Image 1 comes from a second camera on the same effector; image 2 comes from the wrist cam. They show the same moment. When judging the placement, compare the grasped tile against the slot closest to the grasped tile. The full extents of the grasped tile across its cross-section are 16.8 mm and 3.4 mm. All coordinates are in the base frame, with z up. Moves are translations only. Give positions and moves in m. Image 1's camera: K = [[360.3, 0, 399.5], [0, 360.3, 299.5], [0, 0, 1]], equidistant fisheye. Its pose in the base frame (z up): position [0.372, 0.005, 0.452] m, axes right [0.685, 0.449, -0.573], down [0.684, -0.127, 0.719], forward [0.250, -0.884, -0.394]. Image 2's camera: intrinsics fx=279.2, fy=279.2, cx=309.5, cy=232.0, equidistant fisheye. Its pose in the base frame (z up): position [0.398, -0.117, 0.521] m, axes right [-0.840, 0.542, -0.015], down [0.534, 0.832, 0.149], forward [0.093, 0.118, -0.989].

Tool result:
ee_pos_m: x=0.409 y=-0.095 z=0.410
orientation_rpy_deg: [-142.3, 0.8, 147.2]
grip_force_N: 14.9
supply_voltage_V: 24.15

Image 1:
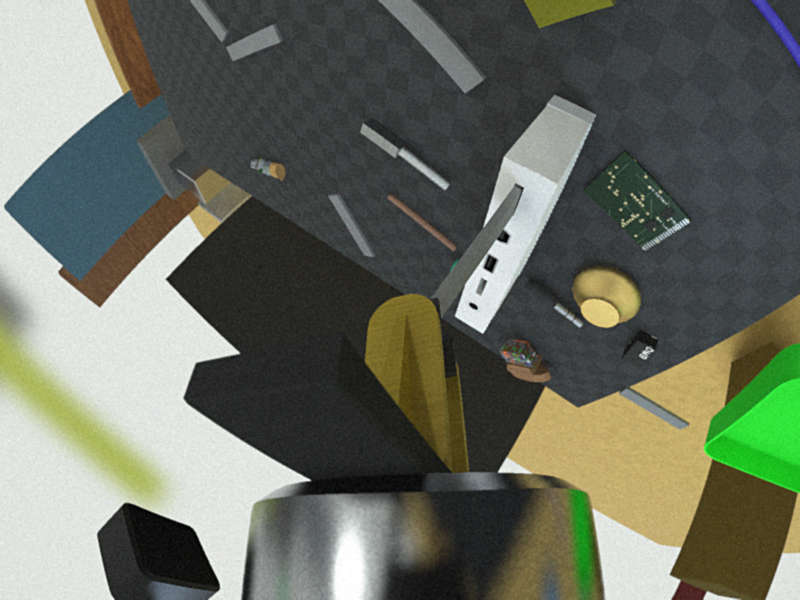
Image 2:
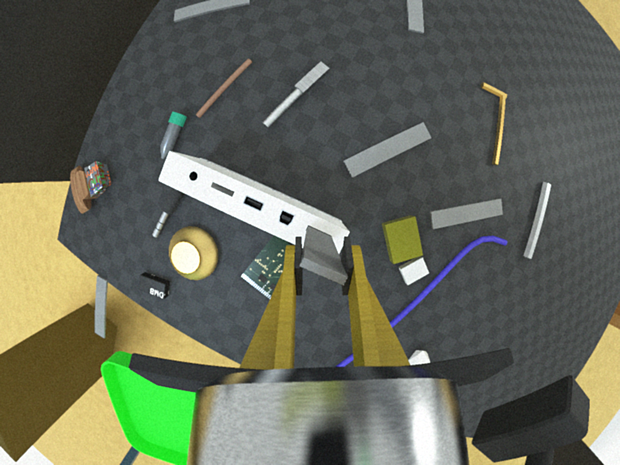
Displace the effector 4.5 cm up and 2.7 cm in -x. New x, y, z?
x=0.382 y=-0.095 z=0.455
